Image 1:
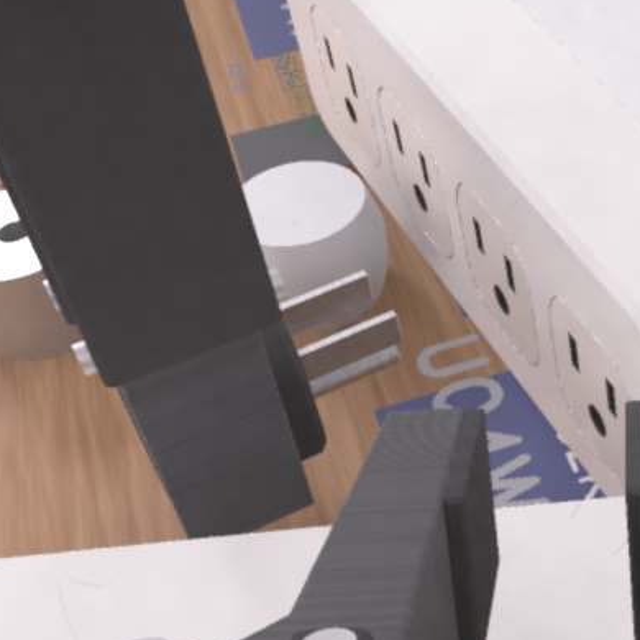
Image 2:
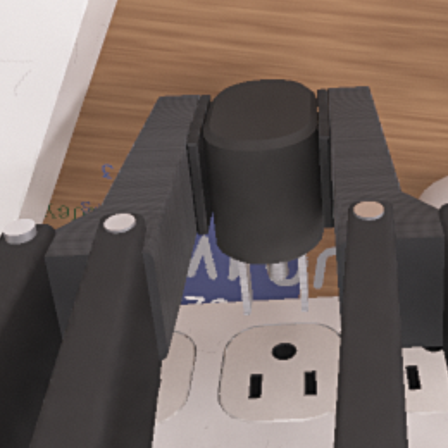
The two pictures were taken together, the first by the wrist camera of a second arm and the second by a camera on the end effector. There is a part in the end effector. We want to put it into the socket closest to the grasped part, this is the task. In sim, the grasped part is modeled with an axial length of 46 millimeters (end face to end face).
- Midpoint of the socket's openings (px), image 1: [497, 276]
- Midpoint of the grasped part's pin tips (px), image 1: [390, 326]
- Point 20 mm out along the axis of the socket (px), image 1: [397, 317]
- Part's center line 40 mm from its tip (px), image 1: [173, 418]
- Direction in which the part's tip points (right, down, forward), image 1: [0.85, -0.41, 0.33]
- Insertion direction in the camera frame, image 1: [0.85, -0.40, 0.34]
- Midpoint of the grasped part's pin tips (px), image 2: [277, 291]
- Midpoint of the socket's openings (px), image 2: [283, 368]
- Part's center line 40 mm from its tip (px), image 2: [263, 134]
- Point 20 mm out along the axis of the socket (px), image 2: [277, 300]
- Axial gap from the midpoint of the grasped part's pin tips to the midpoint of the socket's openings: 22 mm
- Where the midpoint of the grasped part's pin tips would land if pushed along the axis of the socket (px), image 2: [283, 364]
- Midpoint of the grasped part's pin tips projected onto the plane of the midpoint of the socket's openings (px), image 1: [498, 281]

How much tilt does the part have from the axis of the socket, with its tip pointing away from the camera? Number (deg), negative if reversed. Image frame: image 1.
-0.1

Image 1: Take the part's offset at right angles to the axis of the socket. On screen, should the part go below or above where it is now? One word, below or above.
above

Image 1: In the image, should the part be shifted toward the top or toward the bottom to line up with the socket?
Toward the top

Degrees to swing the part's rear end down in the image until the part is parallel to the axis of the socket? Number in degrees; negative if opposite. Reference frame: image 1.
-0.6

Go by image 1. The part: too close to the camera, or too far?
Too far
